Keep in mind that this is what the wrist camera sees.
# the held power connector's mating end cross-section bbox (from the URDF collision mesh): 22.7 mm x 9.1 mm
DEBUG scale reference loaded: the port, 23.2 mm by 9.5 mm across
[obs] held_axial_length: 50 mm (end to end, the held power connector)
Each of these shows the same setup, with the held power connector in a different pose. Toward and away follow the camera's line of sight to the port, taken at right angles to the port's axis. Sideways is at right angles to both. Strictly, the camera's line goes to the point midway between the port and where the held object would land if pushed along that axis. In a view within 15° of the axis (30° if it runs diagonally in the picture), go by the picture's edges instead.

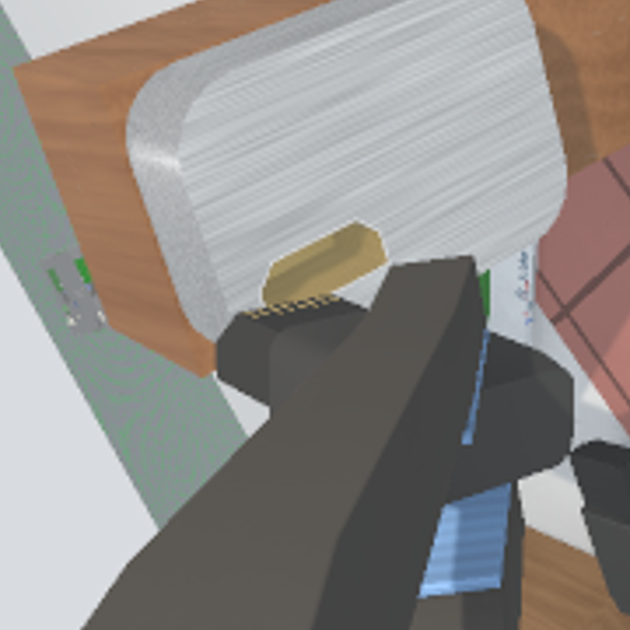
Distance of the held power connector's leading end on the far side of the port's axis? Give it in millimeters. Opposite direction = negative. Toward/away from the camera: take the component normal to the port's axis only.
-11.2
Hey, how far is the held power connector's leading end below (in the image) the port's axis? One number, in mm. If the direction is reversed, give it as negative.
11.4
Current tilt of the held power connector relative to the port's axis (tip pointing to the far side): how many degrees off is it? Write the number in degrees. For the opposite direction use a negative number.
-2.1
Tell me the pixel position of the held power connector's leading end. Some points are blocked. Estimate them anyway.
(285, 332)

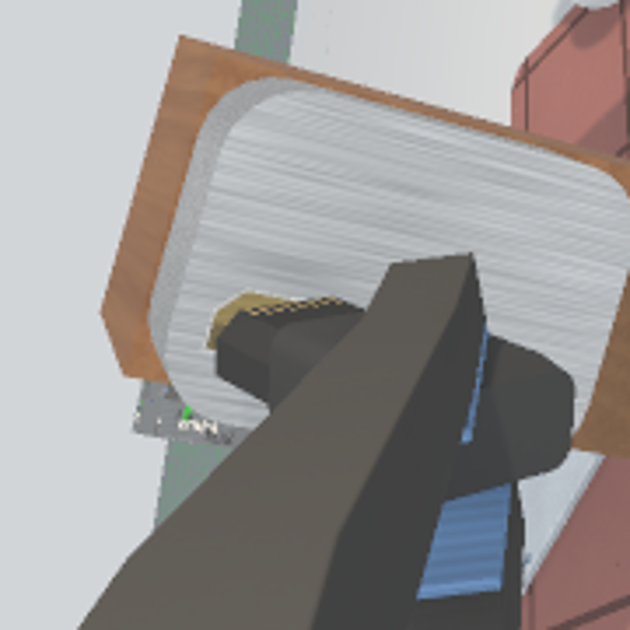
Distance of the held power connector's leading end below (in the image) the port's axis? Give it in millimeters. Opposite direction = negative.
-1.1
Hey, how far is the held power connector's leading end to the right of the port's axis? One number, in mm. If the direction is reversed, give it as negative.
-1.4
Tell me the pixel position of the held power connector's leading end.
(285, 332)

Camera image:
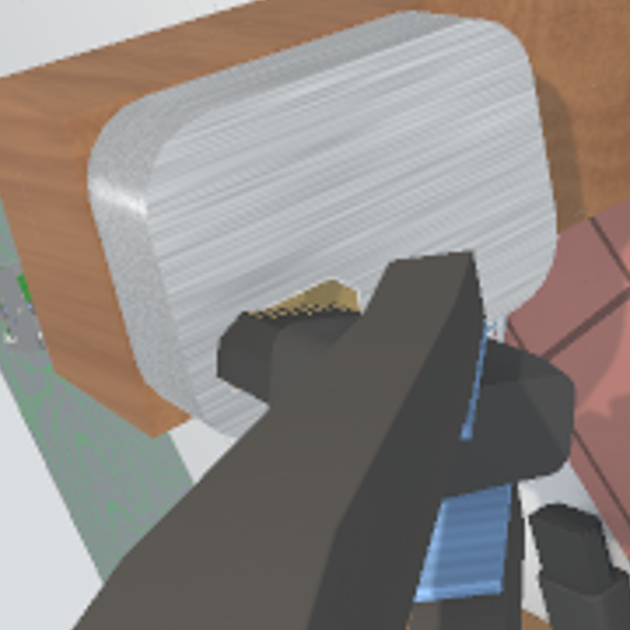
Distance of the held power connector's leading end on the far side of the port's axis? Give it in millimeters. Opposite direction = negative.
-1.7
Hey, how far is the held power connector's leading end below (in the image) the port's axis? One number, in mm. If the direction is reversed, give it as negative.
1.7
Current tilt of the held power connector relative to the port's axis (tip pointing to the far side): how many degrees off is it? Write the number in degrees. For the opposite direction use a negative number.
0.8
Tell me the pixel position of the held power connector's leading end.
(287, 337)

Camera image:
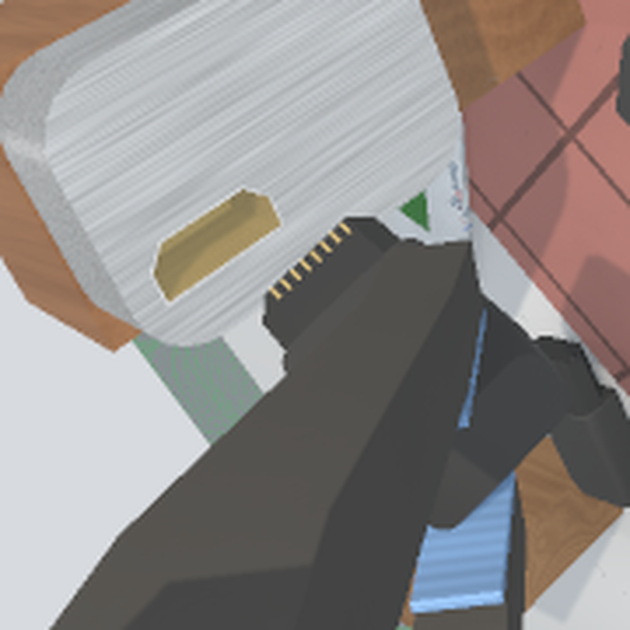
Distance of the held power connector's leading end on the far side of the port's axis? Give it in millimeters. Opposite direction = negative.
1.5
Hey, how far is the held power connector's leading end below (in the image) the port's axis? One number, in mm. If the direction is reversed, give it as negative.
-1.4
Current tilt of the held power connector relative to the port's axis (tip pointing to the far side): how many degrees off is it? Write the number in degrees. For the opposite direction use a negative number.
3.4
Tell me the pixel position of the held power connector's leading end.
(322, 272)

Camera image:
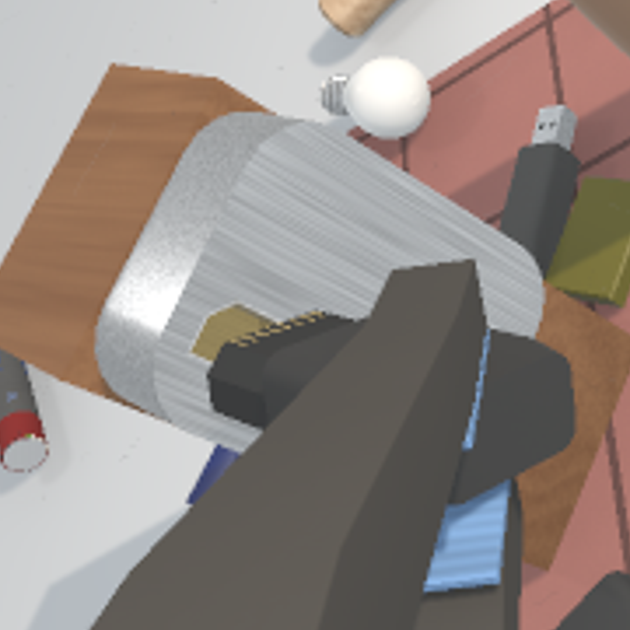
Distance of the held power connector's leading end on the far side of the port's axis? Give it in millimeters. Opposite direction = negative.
-5.5
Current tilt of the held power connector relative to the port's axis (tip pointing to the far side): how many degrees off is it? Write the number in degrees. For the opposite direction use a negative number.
-0.1
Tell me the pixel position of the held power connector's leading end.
(274, 355)

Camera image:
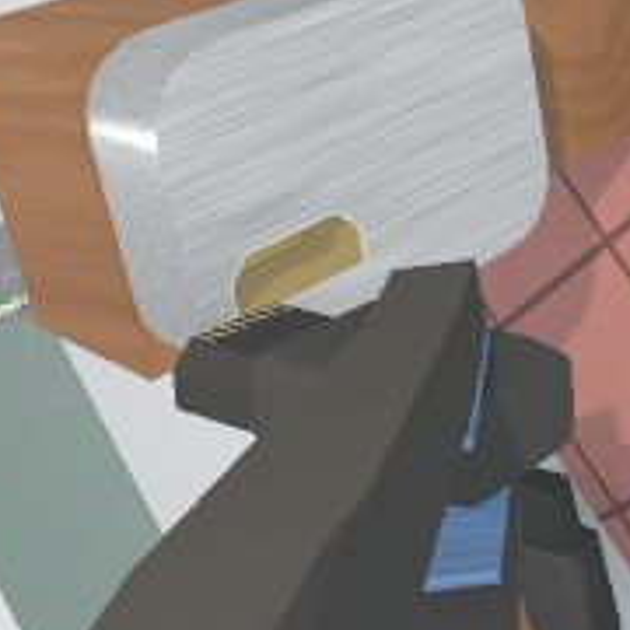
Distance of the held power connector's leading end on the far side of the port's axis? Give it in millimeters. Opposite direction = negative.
-6.1
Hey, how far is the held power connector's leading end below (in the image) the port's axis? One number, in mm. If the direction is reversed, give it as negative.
14.8
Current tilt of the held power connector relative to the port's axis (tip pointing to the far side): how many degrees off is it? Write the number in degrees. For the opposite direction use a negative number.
-7.8
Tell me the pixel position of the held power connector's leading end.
(235, 349)

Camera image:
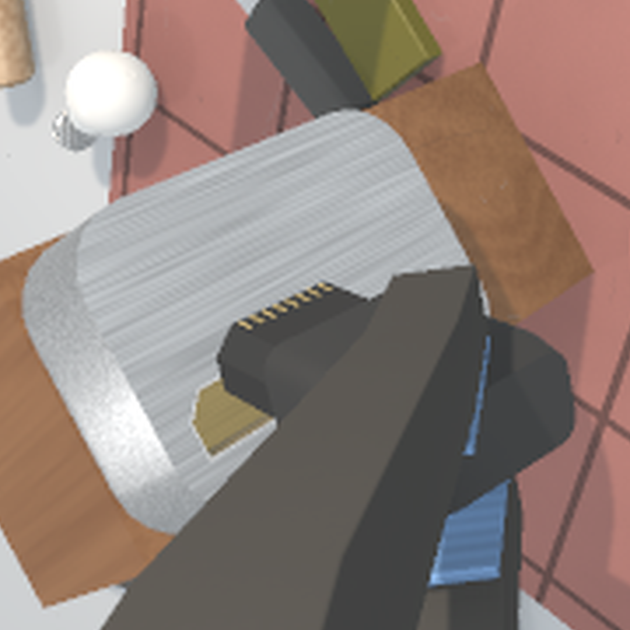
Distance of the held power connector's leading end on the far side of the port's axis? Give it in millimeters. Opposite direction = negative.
0.0
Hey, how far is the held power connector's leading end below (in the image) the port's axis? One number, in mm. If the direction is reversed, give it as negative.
-6.8
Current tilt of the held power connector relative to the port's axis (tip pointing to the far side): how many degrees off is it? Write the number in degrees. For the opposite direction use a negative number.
11.9
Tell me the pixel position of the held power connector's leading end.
(284, 329)

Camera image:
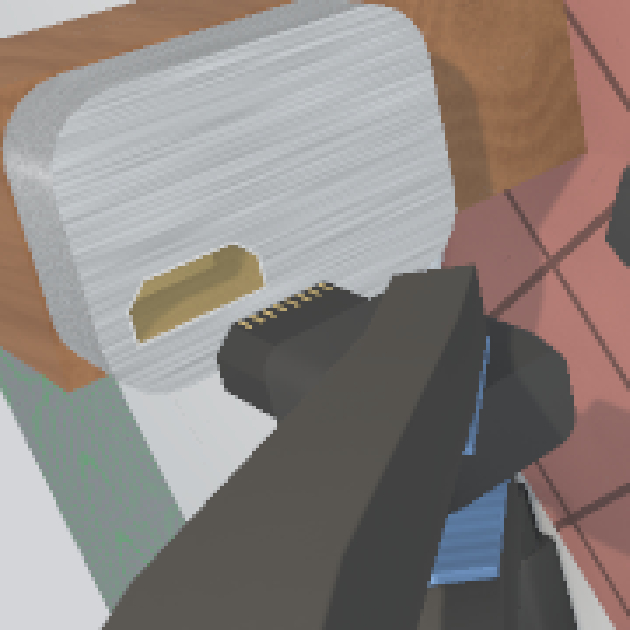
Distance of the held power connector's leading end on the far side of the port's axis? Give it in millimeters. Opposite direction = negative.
0.0
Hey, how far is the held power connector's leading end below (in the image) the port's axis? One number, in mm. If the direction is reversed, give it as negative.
0.0
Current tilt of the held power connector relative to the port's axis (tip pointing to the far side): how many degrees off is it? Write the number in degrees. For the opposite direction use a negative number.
0.0
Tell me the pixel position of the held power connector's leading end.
(284, 329)
